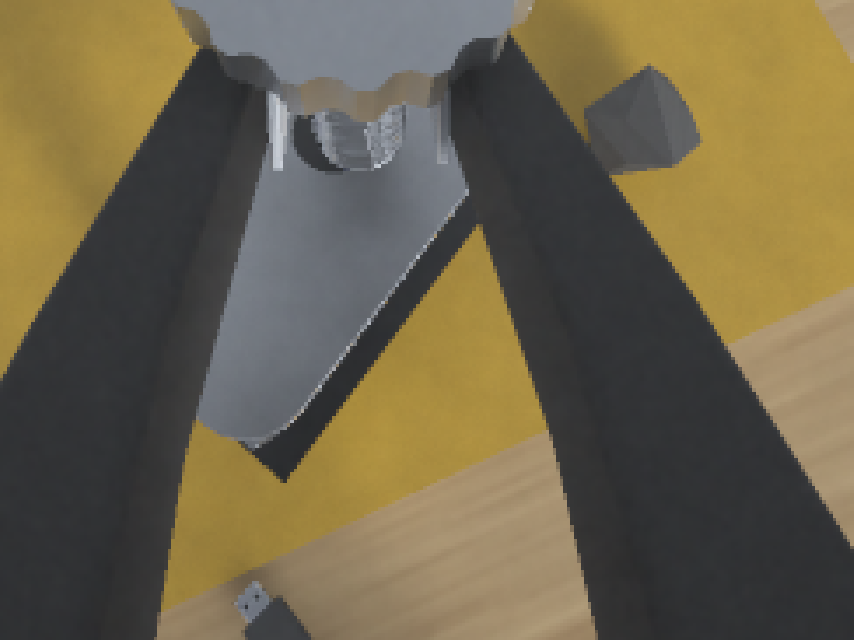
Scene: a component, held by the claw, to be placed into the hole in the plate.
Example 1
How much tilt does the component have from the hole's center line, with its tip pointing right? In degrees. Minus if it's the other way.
0.1

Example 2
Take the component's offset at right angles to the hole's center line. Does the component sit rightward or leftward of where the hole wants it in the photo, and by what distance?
Rightward, 5.8 mm

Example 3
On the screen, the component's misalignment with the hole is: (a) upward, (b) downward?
(b) downward

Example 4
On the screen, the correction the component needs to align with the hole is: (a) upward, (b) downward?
(a) upward
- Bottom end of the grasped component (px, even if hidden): (359, 128)
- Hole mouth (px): (334, 129)
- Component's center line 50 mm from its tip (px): (357, 65)
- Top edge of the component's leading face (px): (359, 88)
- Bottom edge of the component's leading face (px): (359, 169)
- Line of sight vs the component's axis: 12.8°
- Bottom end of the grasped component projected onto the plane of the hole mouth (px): (359, 140)
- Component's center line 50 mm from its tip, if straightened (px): (358, 66)
